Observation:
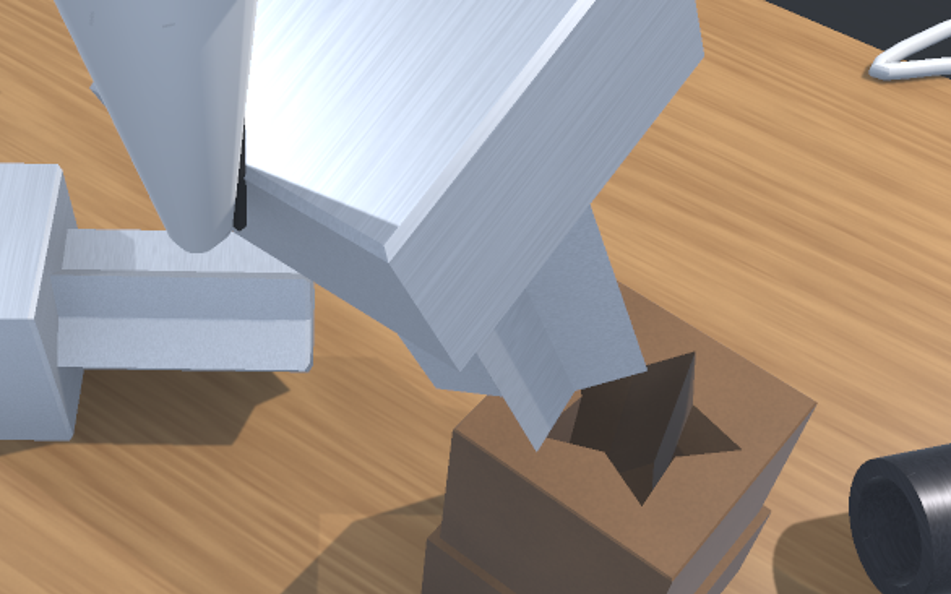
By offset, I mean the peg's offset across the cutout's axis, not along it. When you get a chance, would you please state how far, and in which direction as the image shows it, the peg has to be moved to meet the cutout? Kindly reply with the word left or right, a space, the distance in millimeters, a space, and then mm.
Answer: right 19 mm
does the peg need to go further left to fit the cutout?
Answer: no
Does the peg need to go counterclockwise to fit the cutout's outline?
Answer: Yes
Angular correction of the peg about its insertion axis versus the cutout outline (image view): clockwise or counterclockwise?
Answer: counterclockwise
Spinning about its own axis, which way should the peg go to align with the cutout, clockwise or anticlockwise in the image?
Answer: It should go anticlockwise.
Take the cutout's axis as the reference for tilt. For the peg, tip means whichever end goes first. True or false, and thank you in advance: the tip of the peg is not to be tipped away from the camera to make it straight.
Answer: True
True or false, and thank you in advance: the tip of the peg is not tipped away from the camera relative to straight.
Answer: False
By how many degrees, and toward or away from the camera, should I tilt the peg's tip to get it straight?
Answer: 16 degrees, toward the camera.
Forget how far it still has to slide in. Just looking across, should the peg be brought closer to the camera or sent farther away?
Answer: farther away
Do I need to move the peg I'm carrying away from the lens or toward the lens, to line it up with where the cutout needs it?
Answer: I need to move it away from the lens.
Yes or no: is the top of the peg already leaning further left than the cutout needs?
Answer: yes
